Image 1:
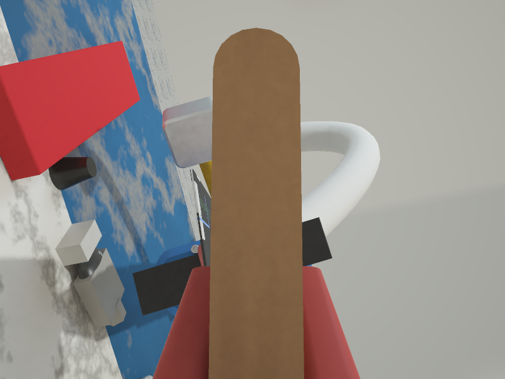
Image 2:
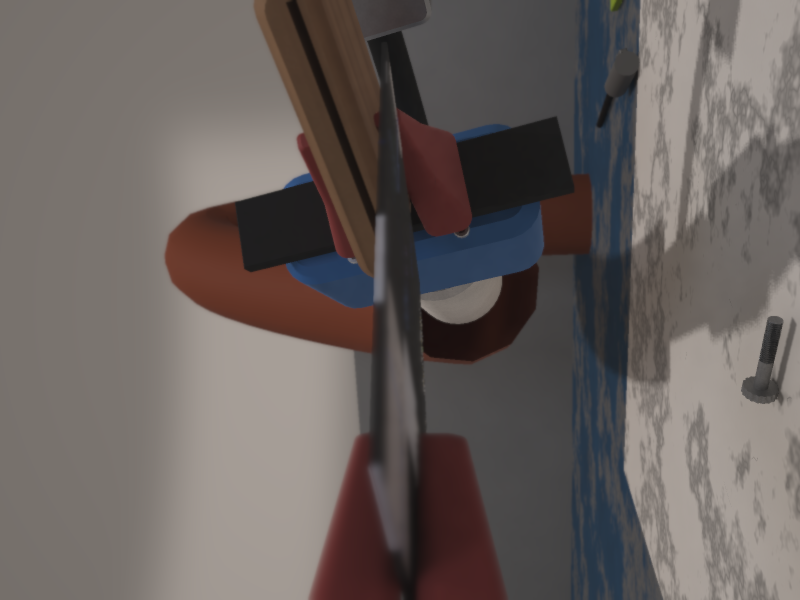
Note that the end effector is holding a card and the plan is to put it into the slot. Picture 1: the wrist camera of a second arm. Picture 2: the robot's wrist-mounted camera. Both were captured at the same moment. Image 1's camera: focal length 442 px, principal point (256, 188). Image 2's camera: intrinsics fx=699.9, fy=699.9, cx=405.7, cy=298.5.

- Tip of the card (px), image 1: (205, 264)
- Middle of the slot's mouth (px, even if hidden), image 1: (249, 242)
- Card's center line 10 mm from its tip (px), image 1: (209, 264)
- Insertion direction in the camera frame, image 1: [0.00, -0.14, -0.99]
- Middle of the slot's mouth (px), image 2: (340, 131)
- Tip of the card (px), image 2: (403, 177)
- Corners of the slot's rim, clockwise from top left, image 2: (286, 3), (296, 0), (383, 233), (374, 235)
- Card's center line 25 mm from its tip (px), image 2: (404, 256)
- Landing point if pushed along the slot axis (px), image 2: (403, 139)
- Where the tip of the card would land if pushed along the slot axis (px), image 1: (196, 266)
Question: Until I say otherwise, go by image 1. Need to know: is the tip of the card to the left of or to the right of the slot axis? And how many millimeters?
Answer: Left, 12.4 mm
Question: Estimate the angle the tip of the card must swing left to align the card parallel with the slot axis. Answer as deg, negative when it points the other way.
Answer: -0.1
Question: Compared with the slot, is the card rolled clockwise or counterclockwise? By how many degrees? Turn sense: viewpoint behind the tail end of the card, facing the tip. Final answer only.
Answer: Clockwise, 9.6°
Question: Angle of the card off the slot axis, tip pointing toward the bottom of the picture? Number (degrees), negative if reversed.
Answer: -2.9
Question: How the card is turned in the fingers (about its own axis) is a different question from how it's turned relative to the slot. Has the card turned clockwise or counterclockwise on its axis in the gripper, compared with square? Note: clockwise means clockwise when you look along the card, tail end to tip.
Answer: Counterclockwise
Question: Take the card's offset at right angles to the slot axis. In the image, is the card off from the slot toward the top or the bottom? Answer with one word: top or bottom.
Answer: bottom
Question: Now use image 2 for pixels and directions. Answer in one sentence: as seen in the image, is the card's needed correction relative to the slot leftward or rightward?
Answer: Its needed correction is leftward.
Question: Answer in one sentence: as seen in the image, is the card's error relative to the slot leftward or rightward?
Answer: Its error is rightward.
